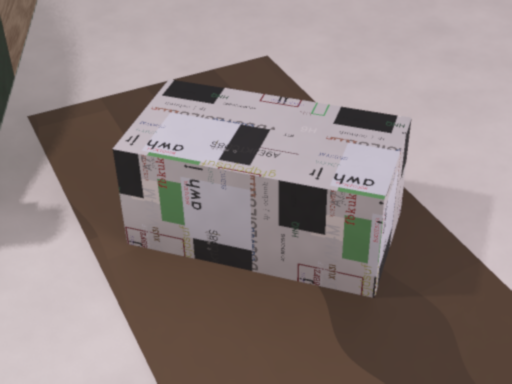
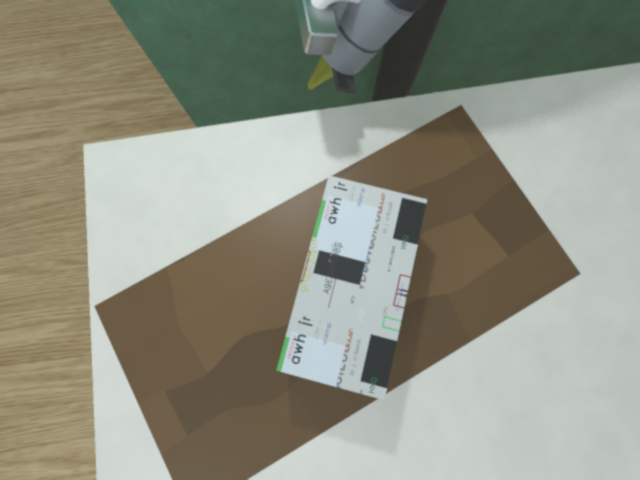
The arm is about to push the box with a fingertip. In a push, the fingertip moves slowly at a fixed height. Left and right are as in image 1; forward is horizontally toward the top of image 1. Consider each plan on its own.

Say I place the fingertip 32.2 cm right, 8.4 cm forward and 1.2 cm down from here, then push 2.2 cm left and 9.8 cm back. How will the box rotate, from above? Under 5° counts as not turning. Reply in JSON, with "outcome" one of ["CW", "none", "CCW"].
{"outcome": "CW"}

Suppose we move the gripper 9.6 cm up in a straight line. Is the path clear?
Yes

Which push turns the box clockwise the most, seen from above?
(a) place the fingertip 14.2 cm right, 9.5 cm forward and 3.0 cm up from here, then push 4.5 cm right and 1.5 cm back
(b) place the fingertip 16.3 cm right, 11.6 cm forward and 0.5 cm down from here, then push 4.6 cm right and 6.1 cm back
(a)

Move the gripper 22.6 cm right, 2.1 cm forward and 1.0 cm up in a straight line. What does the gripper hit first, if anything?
The box

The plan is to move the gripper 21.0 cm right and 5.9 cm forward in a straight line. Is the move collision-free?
No.

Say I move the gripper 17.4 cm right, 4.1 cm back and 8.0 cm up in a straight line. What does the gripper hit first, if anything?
Nothing
